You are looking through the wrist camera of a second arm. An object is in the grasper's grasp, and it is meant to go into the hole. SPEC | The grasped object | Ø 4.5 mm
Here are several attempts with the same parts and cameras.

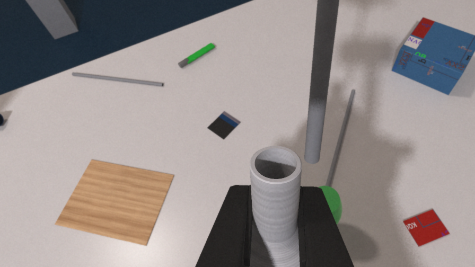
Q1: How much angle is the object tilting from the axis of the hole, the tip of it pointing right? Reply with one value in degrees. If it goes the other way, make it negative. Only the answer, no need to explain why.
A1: 0.0
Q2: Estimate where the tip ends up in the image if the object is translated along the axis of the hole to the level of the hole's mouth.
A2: [311, 164]
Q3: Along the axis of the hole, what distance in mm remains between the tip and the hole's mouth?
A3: 2.8 mm

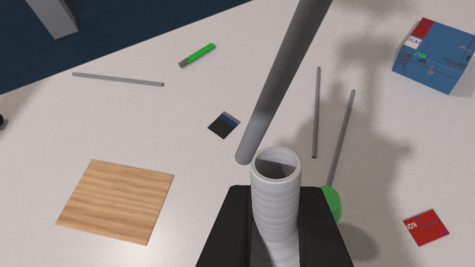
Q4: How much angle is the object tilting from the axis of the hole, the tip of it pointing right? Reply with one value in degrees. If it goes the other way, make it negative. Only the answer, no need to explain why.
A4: -16.6
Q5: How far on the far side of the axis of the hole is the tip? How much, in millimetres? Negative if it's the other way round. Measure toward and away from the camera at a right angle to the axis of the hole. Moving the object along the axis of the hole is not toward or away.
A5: -10.0
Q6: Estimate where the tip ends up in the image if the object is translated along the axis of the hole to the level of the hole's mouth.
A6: [245, 189]
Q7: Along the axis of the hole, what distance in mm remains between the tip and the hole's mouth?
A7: 12.7 mm

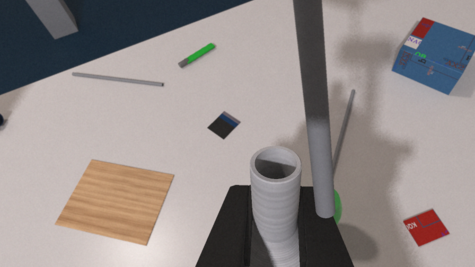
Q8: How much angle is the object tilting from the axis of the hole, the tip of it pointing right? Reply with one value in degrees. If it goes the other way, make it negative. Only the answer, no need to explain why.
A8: 8.9
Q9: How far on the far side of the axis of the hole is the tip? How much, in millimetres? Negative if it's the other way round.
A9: -21.7
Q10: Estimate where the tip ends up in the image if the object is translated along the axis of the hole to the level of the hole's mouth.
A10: [322, 231]
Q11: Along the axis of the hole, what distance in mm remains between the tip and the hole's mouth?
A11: 8.5 mm

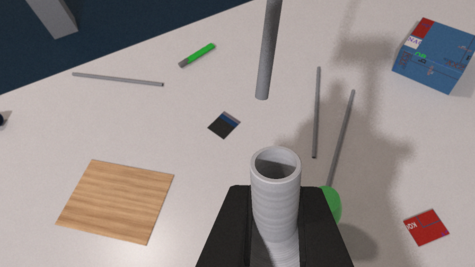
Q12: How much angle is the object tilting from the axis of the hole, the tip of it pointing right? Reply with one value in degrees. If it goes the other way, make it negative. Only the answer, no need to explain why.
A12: -8.1
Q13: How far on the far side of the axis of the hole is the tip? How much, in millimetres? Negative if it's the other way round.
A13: 20.5
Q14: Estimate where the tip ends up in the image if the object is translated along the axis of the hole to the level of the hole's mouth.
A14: [262, 121]
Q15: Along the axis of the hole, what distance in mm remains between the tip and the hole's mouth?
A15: 10.4 mm

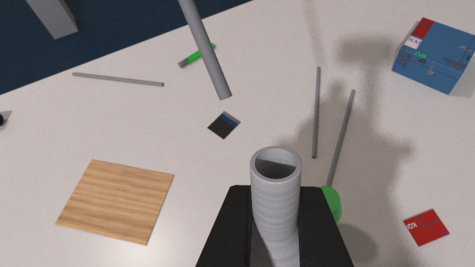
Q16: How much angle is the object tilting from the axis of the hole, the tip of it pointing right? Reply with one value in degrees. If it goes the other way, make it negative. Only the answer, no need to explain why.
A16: 18.3
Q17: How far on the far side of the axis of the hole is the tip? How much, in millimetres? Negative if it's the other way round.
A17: 20.7
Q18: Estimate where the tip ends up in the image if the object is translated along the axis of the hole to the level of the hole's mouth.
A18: [228, 122]
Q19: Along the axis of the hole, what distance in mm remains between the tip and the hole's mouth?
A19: 10.8 mm

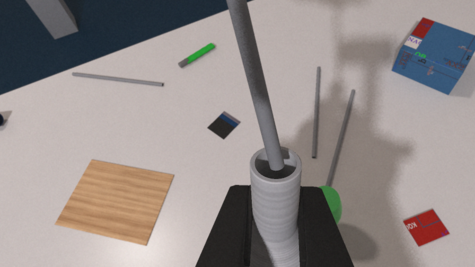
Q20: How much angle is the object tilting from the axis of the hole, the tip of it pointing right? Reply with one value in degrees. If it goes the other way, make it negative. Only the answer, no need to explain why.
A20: 11.6
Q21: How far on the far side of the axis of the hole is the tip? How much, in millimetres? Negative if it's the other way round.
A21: -1.8
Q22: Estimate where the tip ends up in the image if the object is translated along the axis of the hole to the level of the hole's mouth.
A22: [277, 167]
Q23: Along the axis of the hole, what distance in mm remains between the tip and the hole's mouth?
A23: 0.7 mm

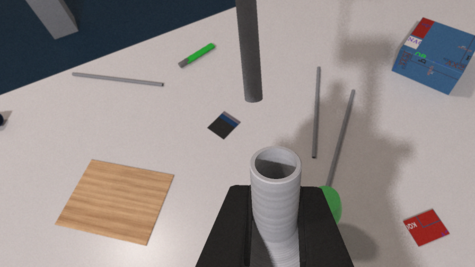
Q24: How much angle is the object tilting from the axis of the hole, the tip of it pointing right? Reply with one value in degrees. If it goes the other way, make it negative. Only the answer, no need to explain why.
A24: 2.3
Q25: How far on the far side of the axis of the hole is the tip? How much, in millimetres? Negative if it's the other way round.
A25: -3.4
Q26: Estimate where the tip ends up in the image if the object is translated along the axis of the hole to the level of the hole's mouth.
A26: [256, 171]
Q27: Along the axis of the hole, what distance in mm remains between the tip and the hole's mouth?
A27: 26.3 mm

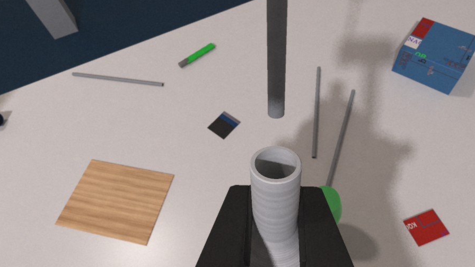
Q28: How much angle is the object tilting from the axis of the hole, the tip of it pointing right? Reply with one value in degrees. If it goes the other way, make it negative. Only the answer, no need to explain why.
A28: 0.0
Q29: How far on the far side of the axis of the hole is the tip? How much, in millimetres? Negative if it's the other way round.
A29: 0.0
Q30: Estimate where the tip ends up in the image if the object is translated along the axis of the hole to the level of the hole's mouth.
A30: [275, 162]
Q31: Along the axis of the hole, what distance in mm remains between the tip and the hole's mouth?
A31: 19.0 mm
